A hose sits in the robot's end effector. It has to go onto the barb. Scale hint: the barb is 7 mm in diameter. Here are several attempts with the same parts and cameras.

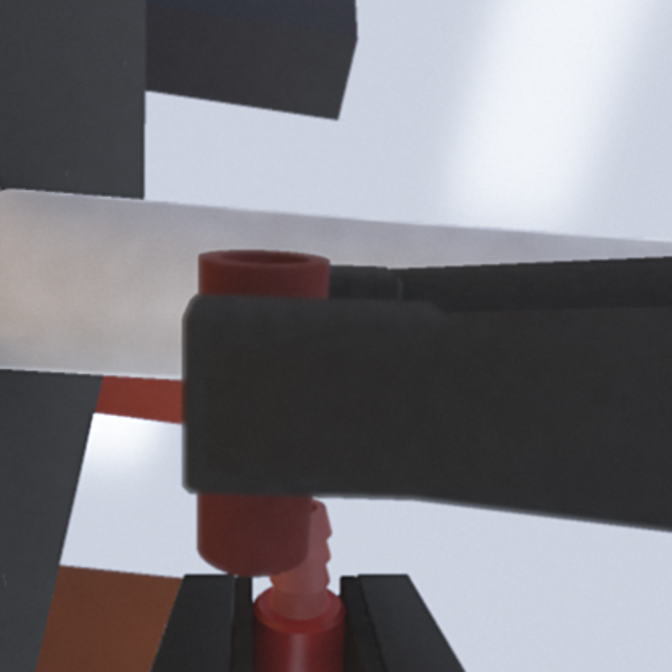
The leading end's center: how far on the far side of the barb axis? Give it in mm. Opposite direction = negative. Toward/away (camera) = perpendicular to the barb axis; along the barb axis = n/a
-12
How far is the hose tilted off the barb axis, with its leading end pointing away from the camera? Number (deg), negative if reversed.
2

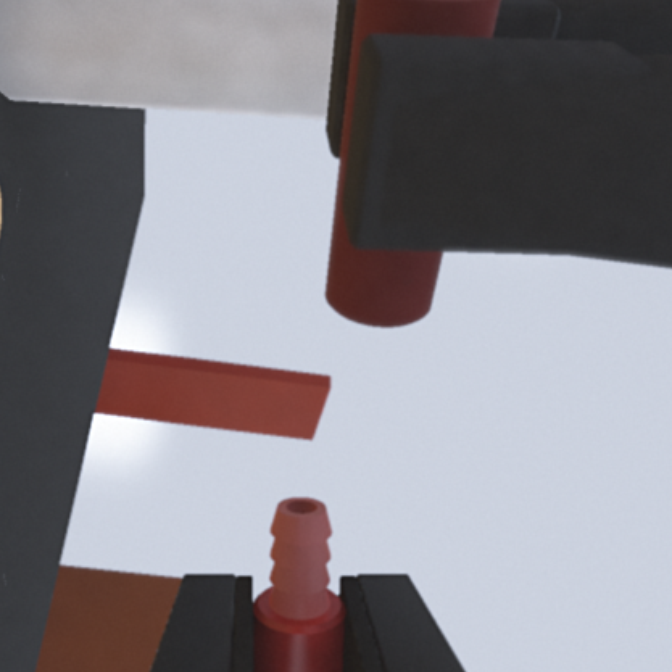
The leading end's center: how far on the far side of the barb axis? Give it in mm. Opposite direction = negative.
1
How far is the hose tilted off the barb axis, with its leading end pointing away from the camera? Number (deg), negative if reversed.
21

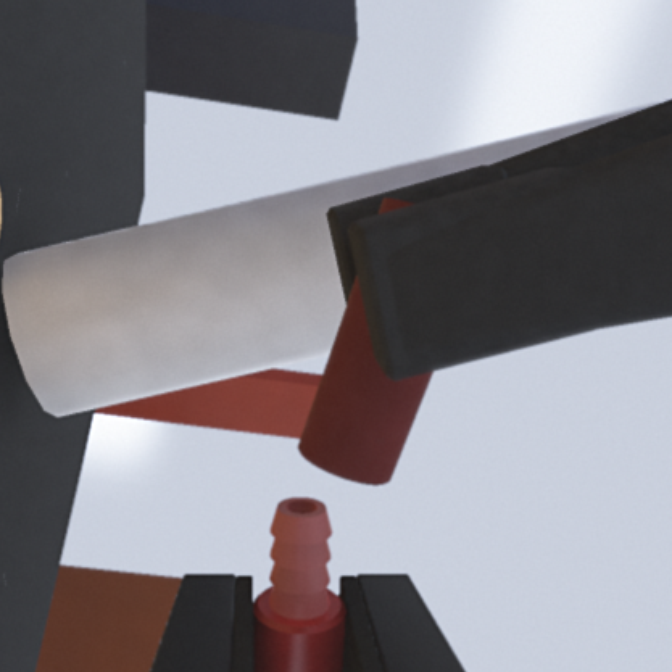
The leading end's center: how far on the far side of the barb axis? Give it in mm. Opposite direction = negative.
1
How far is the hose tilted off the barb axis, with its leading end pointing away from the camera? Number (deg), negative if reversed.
-4

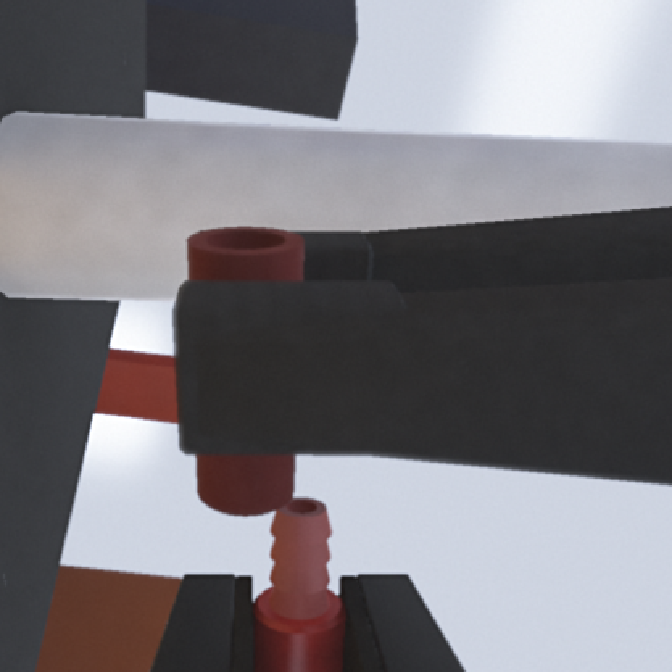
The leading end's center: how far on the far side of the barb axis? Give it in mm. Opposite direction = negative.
-1
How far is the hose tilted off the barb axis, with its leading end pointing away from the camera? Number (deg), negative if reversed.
9
